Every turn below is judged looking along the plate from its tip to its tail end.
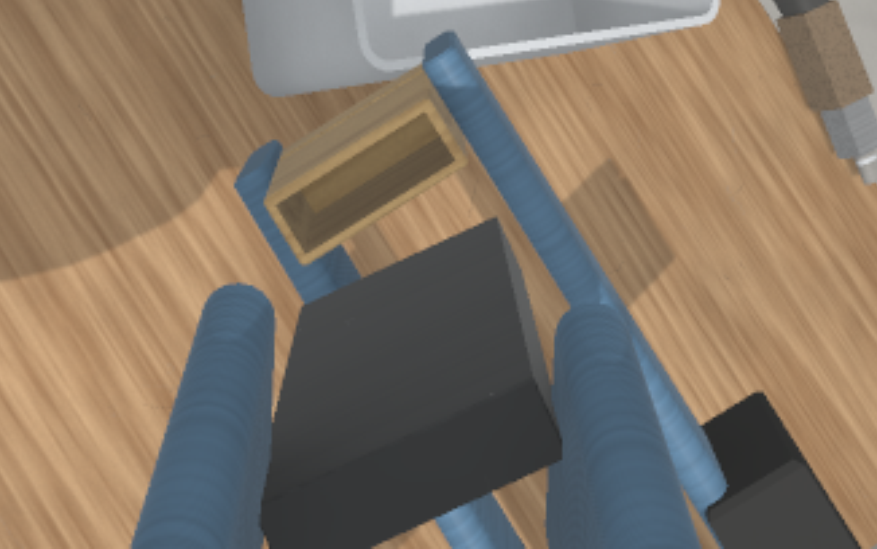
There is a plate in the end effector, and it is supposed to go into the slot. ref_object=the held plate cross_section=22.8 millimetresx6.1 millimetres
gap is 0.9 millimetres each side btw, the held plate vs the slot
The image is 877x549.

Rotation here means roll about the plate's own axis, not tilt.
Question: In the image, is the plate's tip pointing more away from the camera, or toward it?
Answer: away

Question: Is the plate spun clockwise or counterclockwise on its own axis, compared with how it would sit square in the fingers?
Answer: clockwise

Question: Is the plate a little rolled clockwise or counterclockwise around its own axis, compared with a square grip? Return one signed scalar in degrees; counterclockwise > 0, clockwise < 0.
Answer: -27
